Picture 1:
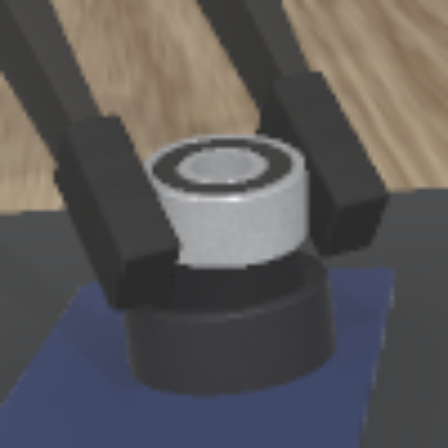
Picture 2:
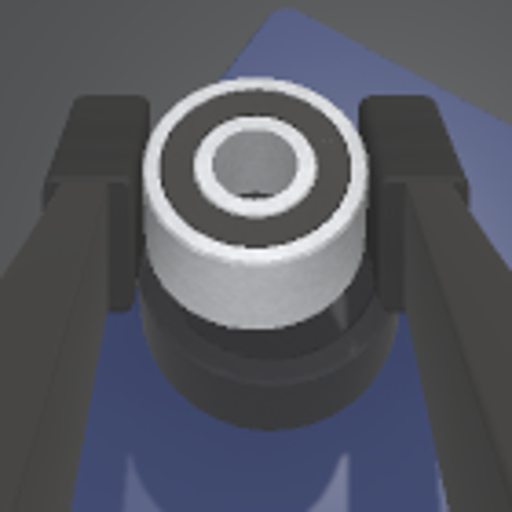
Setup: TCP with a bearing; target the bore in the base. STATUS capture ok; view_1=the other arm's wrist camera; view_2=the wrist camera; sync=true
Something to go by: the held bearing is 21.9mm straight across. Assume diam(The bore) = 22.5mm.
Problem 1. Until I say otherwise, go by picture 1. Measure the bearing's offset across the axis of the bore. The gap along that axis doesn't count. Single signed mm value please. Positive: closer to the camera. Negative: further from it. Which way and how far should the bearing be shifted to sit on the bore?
2.1
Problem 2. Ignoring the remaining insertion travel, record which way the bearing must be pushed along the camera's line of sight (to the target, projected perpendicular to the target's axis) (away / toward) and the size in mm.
Toward, 2.1 mm
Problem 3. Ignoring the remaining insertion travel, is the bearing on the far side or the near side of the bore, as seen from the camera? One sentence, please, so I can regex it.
It is on the far side.
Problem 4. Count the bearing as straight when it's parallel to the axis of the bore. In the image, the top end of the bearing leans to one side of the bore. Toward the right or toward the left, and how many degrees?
Toward the right, 3°
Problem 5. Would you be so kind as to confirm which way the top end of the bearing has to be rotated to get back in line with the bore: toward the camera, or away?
Away
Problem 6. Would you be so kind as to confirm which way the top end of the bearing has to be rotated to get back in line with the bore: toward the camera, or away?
Away
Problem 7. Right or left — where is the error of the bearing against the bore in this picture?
Right
